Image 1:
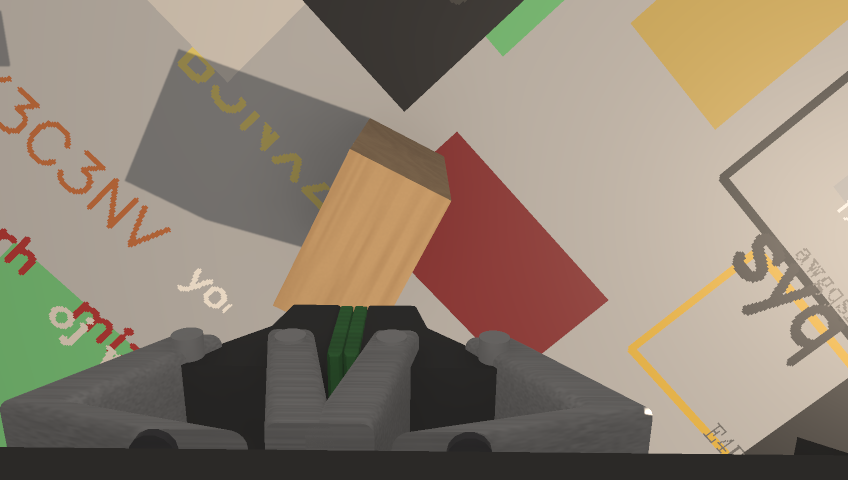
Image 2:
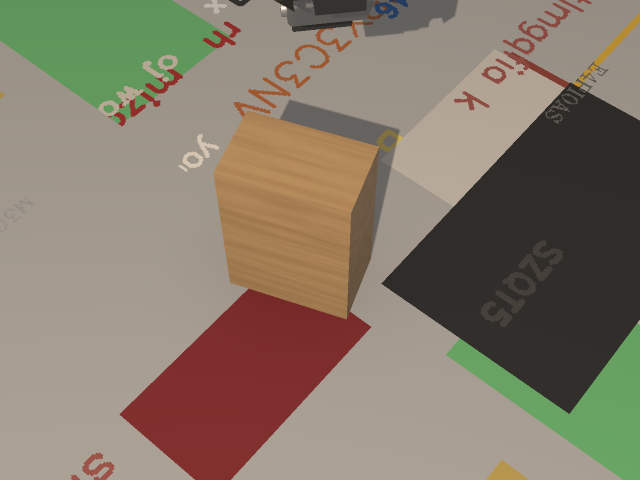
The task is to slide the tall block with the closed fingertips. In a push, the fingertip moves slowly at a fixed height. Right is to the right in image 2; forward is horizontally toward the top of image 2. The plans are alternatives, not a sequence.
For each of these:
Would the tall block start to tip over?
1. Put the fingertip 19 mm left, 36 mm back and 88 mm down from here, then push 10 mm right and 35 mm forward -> Yes.
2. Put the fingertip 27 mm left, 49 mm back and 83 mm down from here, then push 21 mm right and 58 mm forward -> Yes.
